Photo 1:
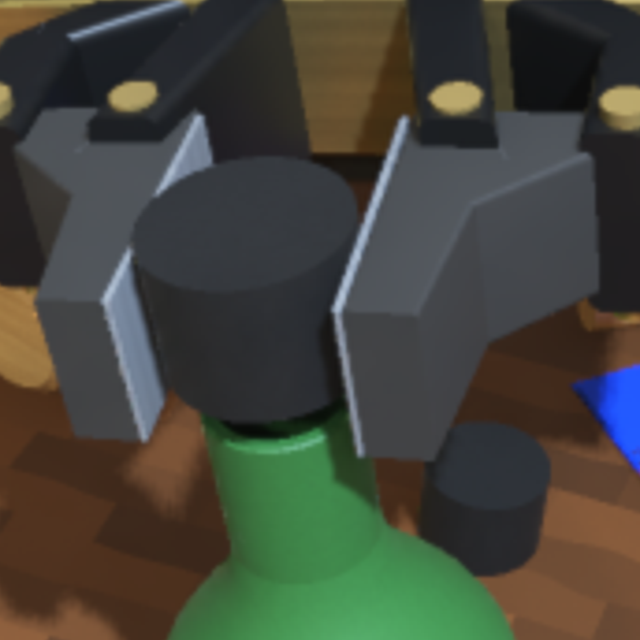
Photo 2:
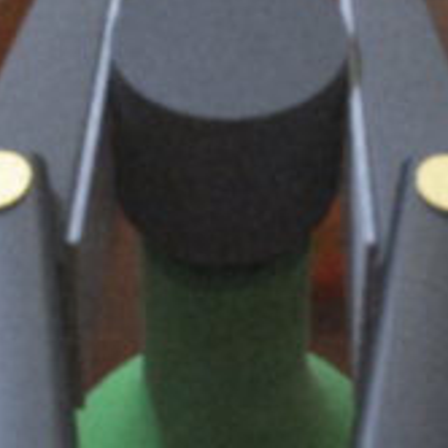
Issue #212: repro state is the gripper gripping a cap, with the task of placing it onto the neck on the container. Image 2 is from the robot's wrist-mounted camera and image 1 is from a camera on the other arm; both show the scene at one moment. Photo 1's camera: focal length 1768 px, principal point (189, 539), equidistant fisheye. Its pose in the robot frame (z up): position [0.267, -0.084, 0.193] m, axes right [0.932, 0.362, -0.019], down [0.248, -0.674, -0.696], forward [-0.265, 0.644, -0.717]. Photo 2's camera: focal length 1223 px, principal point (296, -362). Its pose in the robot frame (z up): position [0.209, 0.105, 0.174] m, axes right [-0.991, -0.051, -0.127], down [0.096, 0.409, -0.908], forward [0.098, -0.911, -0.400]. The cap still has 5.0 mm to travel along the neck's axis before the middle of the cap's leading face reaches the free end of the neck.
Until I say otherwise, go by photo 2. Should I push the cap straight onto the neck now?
Yes. It's lined up and straight, so push it straight on.
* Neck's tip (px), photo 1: (279, 394)
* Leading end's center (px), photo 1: (270, 352)
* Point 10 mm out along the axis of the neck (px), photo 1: (262, 308)
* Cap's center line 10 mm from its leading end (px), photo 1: (252, 262)
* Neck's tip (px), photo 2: (227, 218)
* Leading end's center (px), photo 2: (227, 172)
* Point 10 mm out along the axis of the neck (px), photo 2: (228, 126)
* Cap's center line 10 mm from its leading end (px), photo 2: (229, 76)
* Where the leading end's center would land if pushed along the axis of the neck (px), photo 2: (226, 217)
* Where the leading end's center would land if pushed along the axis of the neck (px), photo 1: (279, 394)
